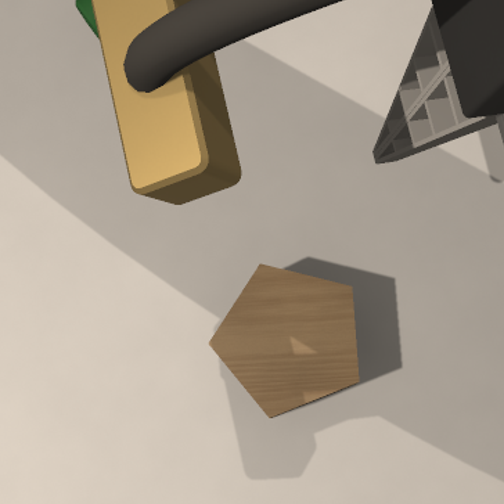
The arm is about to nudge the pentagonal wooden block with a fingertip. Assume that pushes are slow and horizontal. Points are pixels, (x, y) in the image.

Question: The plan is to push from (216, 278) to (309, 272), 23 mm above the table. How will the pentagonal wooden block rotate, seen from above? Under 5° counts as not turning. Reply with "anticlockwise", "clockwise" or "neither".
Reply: clockwise
